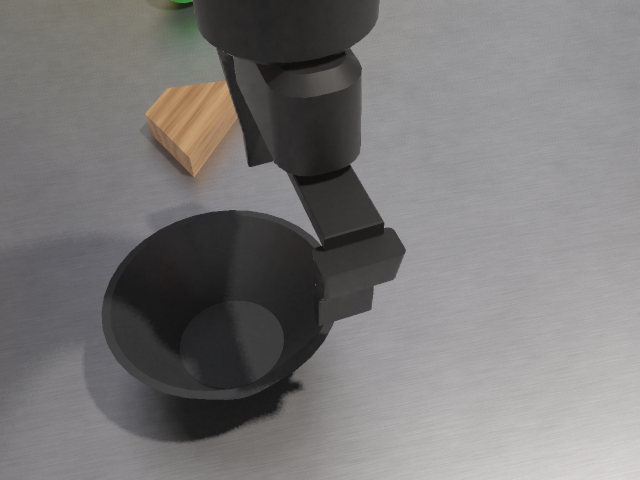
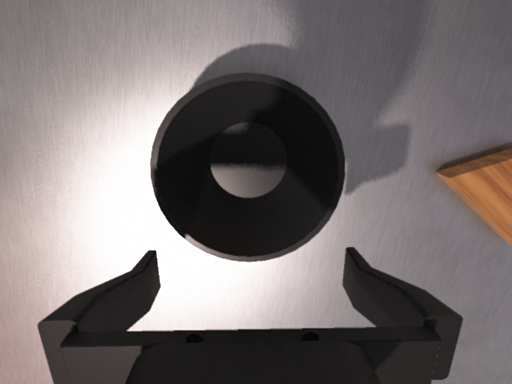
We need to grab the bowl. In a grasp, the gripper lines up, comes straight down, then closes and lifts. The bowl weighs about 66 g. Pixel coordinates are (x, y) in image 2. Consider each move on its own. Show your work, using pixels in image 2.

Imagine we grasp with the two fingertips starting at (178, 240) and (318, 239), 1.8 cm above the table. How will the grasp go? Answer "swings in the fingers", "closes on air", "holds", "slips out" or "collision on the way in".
Way in: clear.
The fingers overlap it by 2.2 cm from their tips.
They meet a corner or a slope.
That's too steep for friction to hold.
Answer: slips out

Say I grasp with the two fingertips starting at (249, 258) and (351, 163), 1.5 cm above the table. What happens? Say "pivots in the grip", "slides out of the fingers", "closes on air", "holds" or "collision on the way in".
Way in: clear.
The fingers overlap it by 2.5 cm from their tips.
They meet a corner or a slope.
That's too steep for friction to hold.
Answer: slides out of the fingers
